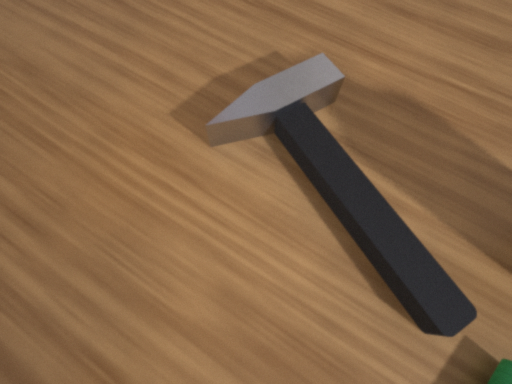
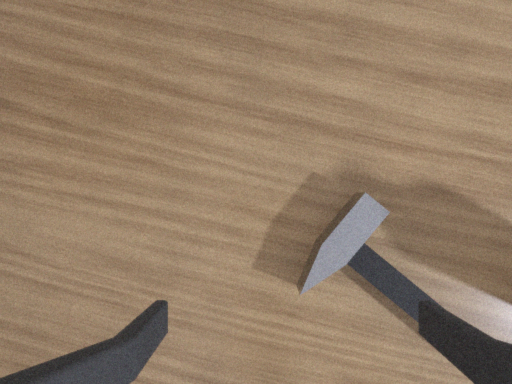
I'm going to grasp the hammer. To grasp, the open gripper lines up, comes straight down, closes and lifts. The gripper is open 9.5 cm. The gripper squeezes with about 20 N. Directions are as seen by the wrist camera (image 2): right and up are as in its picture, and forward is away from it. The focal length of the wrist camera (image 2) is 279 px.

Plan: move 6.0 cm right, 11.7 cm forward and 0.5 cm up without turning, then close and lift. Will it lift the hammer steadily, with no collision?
No

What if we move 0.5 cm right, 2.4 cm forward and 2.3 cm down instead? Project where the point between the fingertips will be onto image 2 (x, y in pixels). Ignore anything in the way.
(295, 343)

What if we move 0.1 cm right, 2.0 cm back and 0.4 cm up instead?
(302, 332)

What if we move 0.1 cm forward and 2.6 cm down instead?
(291, 382)

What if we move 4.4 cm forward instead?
(281, 281)

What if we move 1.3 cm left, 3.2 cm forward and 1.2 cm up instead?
(257, 264)

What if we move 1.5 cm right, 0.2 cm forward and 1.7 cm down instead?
(329, 358)

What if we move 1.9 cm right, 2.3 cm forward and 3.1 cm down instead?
(325, 362)
